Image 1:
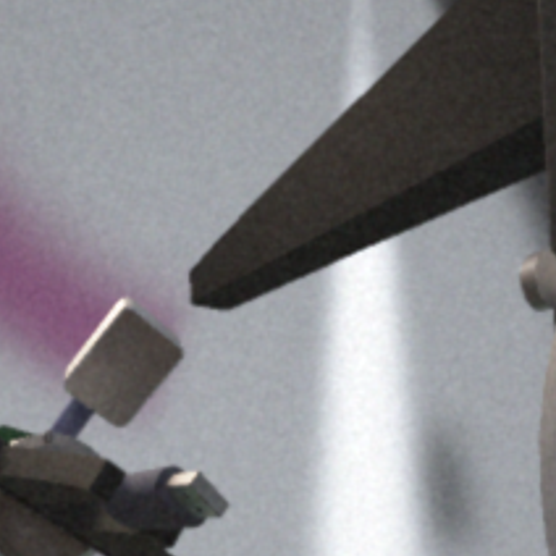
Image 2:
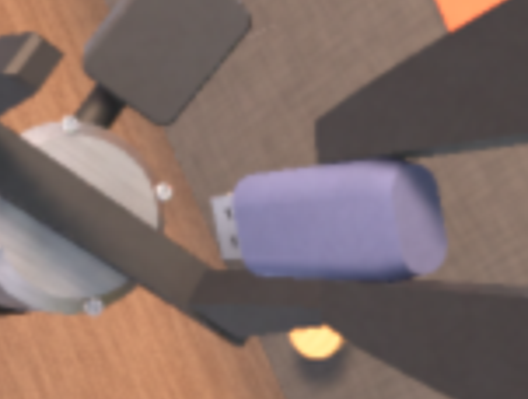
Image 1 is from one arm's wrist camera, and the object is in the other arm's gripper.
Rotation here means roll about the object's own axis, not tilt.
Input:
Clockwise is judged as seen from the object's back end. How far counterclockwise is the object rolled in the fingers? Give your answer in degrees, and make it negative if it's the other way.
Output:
10
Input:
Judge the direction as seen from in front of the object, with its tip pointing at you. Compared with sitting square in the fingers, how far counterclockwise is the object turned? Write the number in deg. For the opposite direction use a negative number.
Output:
-10
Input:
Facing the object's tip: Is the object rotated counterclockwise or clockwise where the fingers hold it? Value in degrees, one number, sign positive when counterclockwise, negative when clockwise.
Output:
-10
